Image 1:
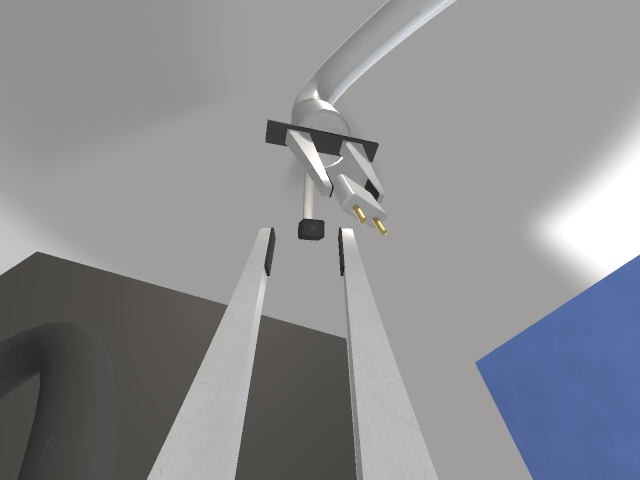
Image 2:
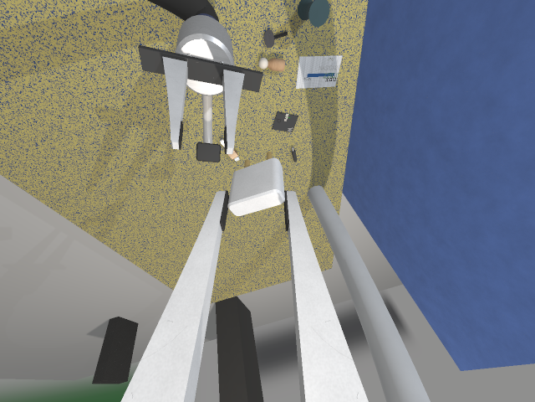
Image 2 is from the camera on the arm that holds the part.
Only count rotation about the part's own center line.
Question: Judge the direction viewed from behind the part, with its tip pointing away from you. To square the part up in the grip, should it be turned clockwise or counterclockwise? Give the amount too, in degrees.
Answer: Clockwise, 23 degrees
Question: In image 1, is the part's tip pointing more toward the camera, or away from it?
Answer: Toward
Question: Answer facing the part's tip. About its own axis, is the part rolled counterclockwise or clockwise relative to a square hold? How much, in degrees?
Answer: Clockwise, 23 degrees
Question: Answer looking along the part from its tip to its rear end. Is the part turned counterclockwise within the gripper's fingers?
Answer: No
